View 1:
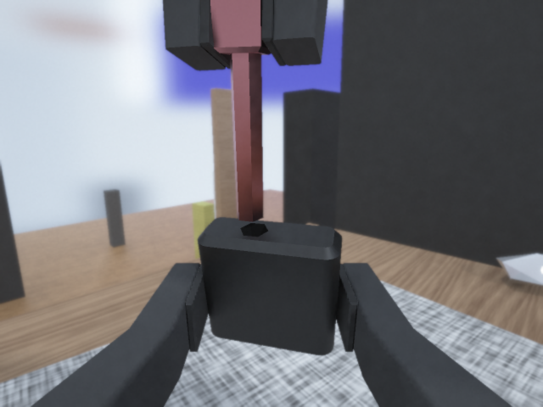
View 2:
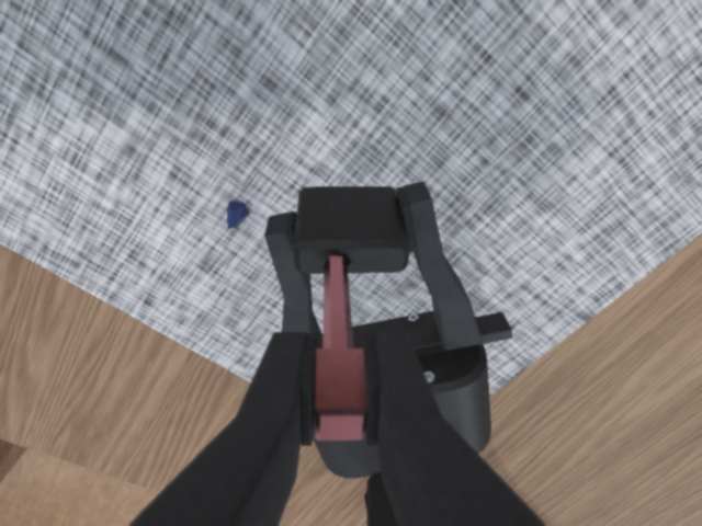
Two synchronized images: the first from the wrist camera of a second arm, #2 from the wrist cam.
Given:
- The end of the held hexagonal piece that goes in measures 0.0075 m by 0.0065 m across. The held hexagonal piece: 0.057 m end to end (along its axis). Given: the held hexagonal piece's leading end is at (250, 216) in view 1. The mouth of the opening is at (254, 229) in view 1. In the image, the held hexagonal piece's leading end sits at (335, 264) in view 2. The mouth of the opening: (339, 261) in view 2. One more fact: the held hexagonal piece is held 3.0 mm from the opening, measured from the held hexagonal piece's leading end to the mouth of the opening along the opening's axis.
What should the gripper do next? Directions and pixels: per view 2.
Swing the held hexagonal piece's rear end 5° away from the camera, pivoting on its tip. Twist it 2° counterclockwise, as seen from its rear end. Move the held hexagonal piece 1.4 mm right and 1.5 mm away from the camera. Then slide it straight in.

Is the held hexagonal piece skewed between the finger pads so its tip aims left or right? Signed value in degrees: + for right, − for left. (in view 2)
-2
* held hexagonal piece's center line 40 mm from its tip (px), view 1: (245, 49)
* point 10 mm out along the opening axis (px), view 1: (252, 195)
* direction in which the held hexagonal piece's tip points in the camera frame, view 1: [0.00, 0.94, 0.35]
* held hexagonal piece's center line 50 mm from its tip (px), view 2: (340, 400)
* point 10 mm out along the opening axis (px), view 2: (340, 283)
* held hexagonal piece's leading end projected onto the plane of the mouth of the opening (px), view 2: (335, 258)
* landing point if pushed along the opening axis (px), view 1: (250, 226)

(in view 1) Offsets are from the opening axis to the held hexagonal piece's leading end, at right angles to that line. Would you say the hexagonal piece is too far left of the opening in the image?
Yes

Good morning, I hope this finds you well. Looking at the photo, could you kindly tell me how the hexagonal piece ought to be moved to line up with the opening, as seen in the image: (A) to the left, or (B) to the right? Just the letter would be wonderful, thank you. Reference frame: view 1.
B
